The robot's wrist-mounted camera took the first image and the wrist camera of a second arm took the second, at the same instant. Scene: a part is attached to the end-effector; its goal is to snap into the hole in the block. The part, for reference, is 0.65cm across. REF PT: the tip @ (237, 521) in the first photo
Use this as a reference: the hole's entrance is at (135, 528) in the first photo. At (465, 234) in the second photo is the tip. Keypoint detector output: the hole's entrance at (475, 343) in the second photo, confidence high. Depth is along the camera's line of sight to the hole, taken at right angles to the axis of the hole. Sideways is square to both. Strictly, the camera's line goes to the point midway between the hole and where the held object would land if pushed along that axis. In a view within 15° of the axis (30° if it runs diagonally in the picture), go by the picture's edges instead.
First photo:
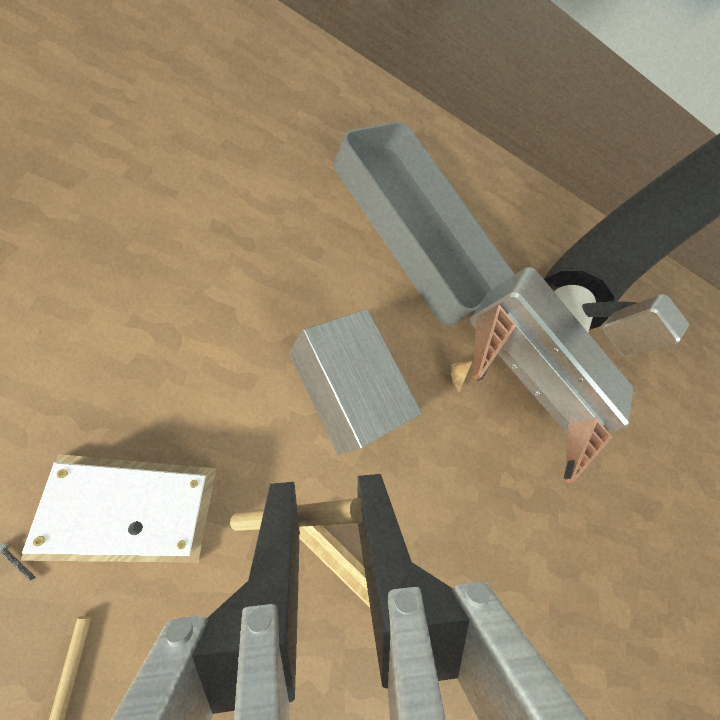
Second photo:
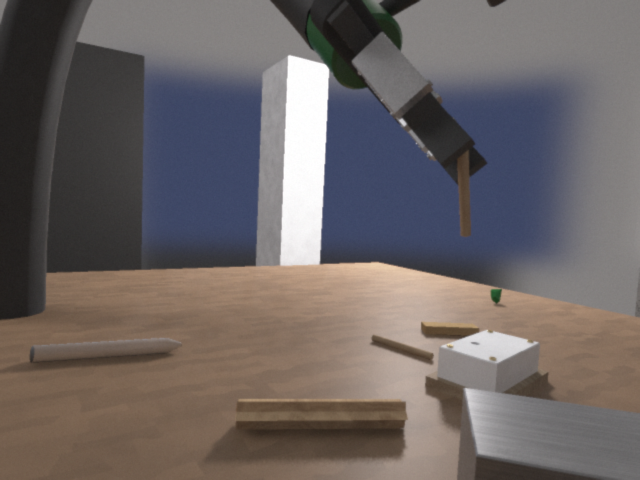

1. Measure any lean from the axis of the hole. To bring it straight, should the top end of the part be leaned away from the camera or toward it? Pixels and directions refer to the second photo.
Lean it 24 degrees away from the camera.
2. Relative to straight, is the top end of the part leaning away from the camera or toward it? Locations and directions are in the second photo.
It leans 24 degrees toward the camera.
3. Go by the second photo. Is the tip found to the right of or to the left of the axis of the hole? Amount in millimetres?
left, 11.5 mm
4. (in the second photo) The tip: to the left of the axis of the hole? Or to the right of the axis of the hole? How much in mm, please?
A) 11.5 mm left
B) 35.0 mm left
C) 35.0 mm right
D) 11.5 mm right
A
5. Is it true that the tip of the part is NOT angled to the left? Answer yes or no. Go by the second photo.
yes
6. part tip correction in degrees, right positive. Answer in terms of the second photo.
-5
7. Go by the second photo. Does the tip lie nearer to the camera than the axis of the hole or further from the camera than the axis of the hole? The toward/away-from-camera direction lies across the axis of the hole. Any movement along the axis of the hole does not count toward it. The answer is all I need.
nearer
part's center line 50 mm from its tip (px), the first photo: (323, 513)
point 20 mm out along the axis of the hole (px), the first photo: (129, 530)
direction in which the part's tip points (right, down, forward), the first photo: [-0.72, 0.32, 0.62]
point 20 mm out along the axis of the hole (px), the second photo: (477, 317)
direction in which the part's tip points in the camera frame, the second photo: [0.18, 0.89, 0.41]
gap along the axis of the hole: 83.1 mm
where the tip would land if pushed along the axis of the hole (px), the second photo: (456, 358)
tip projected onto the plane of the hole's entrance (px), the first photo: (223, 514)
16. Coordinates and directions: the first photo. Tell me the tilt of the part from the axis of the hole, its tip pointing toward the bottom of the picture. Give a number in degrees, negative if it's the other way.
4
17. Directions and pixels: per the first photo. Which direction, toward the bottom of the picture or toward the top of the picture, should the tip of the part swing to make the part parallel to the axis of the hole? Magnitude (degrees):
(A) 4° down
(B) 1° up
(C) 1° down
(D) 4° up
D
